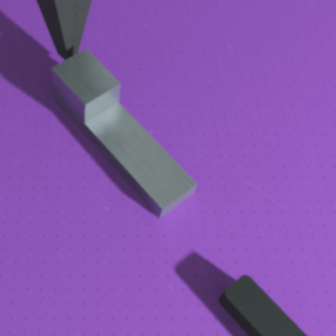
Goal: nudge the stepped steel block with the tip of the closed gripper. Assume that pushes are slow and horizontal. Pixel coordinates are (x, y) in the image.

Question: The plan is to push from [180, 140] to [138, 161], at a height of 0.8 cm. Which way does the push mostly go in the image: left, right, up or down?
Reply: left

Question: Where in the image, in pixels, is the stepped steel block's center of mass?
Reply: [109, 121]

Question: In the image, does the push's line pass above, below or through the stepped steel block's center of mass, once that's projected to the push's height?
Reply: Below it

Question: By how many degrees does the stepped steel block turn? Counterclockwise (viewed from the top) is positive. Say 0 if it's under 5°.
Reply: -19
